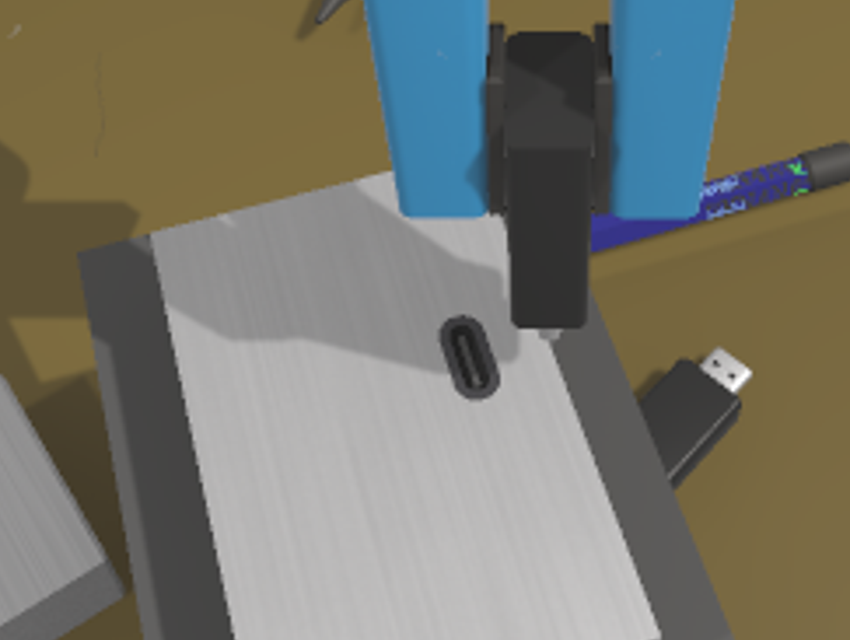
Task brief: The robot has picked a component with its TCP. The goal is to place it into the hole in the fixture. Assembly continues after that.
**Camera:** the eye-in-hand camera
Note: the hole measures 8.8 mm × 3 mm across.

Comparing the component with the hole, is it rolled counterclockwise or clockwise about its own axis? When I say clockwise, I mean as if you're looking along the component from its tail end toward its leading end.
clockwise

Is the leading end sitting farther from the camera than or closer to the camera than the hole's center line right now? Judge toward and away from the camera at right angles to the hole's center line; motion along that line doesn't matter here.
farther

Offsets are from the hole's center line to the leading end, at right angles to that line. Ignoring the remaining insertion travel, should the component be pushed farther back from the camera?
No.

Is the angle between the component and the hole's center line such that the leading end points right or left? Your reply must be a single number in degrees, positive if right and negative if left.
1

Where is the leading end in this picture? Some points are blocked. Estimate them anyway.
(549, 309)

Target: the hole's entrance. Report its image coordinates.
(469, 357)

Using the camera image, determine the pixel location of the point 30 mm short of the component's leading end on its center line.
(549, 143)

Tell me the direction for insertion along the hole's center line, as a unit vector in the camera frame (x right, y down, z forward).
[-0.02, 0.62, 0.78]

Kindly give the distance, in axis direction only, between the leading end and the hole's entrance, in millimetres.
7 mm

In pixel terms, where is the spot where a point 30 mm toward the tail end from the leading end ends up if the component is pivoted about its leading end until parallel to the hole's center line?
(554, 146)

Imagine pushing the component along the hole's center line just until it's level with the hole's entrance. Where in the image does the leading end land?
(548, 340)
